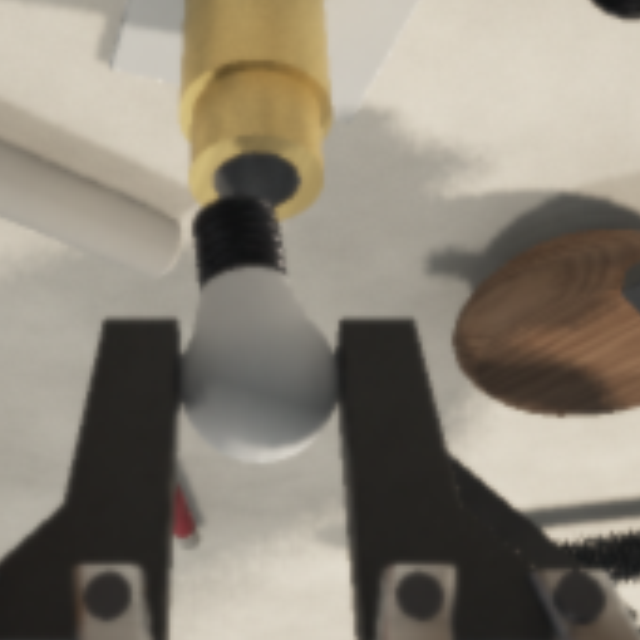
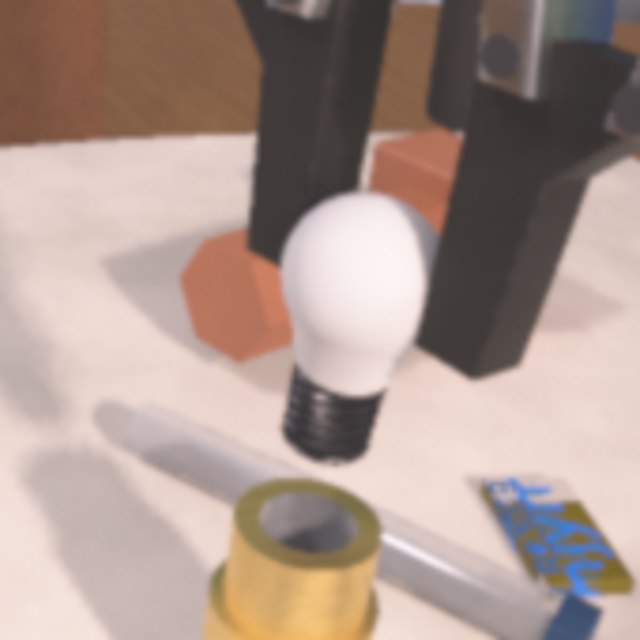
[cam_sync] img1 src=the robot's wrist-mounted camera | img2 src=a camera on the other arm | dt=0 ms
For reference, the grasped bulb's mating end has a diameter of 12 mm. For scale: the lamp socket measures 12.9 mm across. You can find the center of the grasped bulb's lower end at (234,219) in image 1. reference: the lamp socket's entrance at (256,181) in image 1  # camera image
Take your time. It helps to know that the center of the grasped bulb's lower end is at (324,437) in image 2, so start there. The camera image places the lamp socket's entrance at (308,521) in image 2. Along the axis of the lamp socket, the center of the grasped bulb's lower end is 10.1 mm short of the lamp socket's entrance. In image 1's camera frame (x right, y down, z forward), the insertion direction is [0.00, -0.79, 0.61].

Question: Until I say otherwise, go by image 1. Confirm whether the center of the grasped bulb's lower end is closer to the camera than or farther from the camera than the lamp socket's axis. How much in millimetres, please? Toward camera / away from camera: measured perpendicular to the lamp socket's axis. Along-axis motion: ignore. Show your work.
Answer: Image 1: leading end at (234,219), lamp socket at (256,181)
Image 2: leading end at (324,437), lamp socket at (308,521)
Let g be the gap along the axis, d the offset away from image 1's camera, and s the offset to the right in image 1
s ≈ -3.2 mm
In image 1 it looks 5.0 mm out along the axis: 0.75 g + 0.66 d + 0.01 s = 5.0
In image 2 it looks 11.1 mm out along the axis: 0.8 g - 0.46 d - 0.38 s = 11.1
Solving: g = 10.1 mm, d = -3.9 mm
=> 3.9 mm closer
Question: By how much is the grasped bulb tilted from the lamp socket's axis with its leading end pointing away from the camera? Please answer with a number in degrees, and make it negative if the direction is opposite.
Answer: -3
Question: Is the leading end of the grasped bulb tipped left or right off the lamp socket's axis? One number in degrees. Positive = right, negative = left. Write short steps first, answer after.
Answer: Leading end at (234,219)
30 mm back along its center line: (264,420)
If it were straight, that would be at (232,417)
The difference has a component of 32.1 px right
At about 8.45 px/mm, that's 32.1 / 8.45 = 3.8 mm
Its back end leans asin(3.8 / 30) = 7° that way, so its leading end points left
=> -7
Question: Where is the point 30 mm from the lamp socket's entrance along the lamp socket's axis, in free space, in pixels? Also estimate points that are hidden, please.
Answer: (258,359)
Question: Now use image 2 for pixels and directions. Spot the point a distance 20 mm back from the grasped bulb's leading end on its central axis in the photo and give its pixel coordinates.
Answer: (357,310)
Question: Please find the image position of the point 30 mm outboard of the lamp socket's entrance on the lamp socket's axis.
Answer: (345,317)
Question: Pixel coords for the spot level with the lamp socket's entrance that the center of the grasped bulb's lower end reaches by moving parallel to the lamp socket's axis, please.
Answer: (313,500)
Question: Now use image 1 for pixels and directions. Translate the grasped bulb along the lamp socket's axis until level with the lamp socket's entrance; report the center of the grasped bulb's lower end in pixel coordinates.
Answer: (234,164)
